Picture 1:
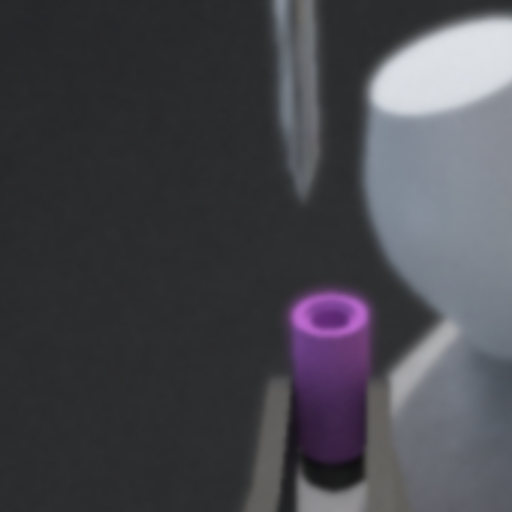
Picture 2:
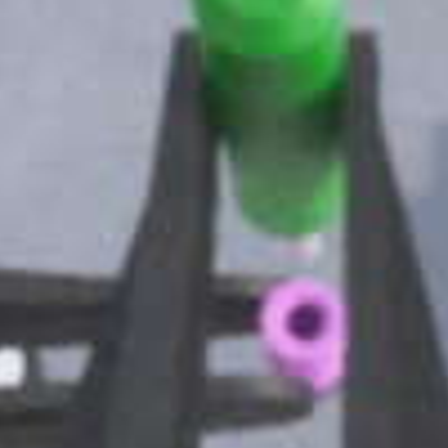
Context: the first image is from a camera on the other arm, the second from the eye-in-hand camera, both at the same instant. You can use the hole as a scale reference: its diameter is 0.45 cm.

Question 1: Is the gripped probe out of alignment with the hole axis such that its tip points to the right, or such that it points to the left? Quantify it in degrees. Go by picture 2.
1° right
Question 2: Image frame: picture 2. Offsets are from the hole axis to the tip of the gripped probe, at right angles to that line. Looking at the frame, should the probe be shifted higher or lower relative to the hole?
Lower
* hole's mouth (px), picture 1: (330, 314)
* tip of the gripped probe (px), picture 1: (302, 202)
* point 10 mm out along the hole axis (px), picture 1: (327, 237)
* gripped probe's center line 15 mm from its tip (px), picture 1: (296, 71)
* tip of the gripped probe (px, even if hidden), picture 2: (301, 261)
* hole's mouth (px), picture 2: (303, 319)
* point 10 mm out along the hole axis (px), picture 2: (300, 296)
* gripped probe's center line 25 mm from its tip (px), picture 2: (291, 187)
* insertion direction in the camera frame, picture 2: [0.02, 0.30, 0.96]
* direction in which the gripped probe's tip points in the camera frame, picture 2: [0.03, 0.30, 0.95]
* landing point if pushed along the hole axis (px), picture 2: (304, 295)
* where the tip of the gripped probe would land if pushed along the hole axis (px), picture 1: (307, 313)
